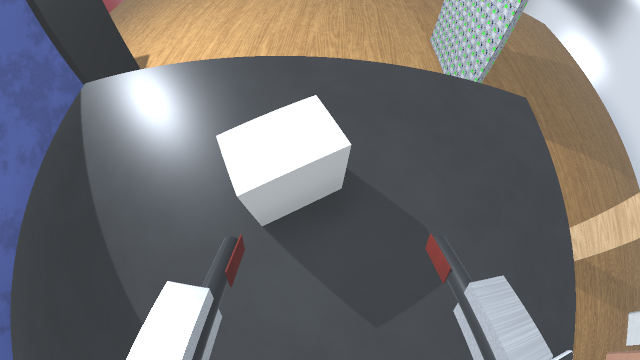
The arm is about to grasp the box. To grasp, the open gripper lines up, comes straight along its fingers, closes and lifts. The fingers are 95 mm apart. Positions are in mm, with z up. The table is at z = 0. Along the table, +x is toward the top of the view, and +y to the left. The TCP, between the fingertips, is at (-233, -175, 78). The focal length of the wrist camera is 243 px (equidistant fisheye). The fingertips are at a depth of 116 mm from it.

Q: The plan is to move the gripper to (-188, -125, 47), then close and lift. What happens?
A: It slips out as the fingers close.

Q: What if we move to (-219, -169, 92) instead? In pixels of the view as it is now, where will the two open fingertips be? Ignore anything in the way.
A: (226, 206) and (423, 207)
